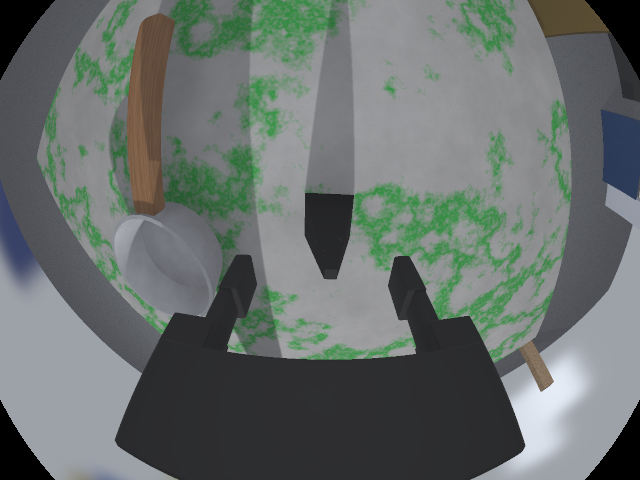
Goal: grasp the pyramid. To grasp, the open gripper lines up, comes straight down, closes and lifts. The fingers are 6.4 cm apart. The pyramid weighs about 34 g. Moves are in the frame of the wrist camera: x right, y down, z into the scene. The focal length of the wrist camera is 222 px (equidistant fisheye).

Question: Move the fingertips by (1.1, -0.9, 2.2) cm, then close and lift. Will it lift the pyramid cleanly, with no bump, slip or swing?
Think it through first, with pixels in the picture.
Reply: Open fingertips: (284, 249) and (396, 250)
Their height above the table: 5.4 cm
Way in: clear.
The fingers overlap it by 1.7 cm from their tips.
Width at the pads: 1.3 cm
Once gripped, the pads press on it about 10° from head-on.
Weight: about 34 g
Center of mass: (328, 228), 0.2 cm horizontally from the middle of where it's gripped
The pads can hold that.
Answer: Yes
